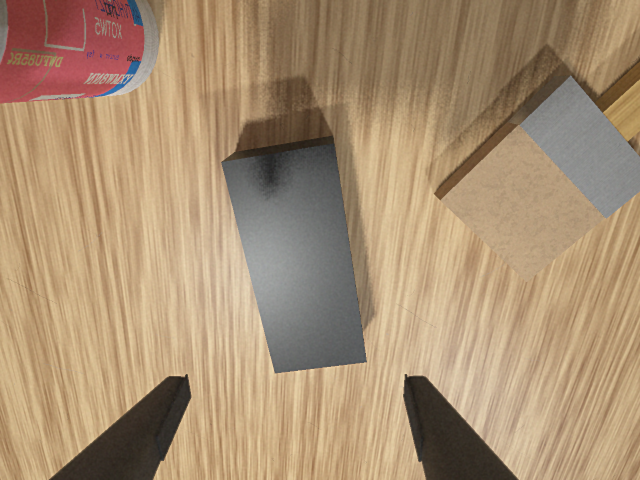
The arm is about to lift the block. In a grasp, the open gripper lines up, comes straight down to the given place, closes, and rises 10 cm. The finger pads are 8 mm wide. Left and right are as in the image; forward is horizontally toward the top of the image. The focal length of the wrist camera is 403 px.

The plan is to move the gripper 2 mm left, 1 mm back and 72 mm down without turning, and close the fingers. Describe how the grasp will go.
The fingers miss it, and close on air.

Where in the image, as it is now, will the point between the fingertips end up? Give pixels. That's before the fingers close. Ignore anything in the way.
(302, 274)
